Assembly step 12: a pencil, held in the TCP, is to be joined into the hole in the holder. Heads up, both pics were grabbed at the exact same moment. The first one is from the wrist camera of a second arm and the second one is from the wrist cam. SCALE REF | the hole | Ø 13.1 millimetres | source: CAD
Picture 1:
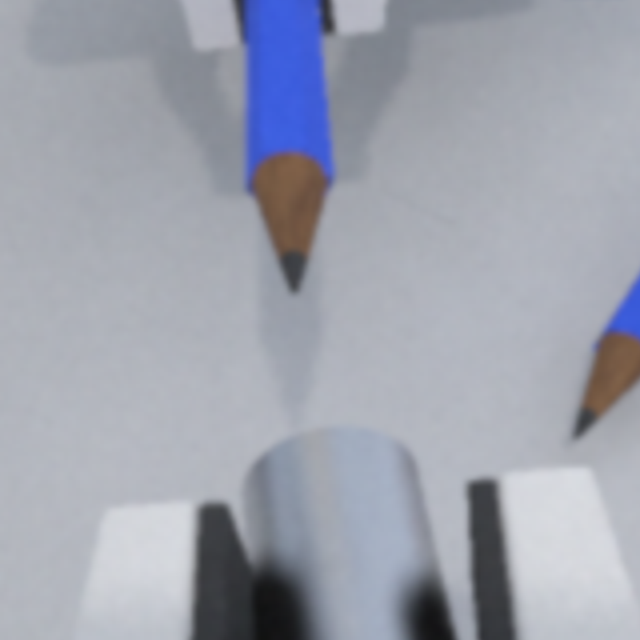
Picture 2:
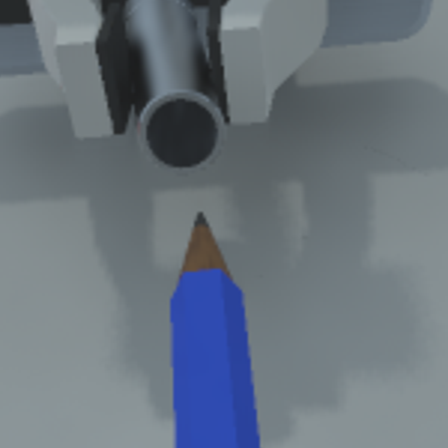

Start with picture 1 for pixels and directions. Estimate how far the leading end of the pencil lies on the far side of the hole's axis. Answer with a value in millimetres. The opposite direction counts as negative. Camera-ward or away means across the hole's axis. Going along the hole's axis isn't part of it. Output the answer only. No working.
0

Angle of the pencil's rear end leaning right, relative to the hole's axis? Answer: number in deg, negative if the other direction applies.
4

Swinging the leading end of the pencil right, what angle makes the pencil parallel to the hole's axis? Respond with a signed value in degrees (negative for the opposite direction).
4

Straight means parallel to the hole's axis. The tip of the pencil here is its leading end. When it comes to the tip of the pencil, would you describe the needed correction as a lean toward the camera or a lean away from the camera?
Away
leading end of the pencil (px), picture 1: x=294, y=290
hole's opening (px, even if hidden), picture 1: x=330, y=484
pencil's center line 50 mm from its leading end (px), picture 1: x=284, y=66
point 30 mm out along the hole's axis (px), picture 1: x=295, y=274
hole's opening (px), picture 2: x=182, y=134
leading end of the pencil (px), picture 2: x=200, y=214
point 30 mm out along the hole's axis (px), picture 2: x=199, y=223
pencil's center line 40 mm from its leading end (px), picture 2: x=213, y=390
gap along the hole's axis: 27 mm
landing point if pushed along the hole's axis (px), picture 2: x=184, y=134
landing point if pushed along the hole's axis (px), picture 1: x=326, y=485
